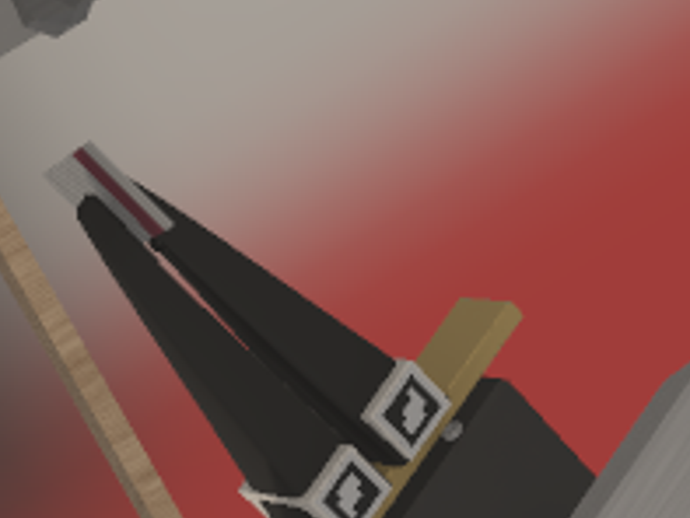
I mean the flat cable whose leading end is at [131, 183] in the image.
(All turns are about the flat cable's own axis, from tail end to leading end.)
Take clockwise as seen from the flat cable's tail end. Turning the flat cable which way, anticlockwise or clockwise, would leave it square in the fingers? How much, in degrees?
clockwise, 6 deg
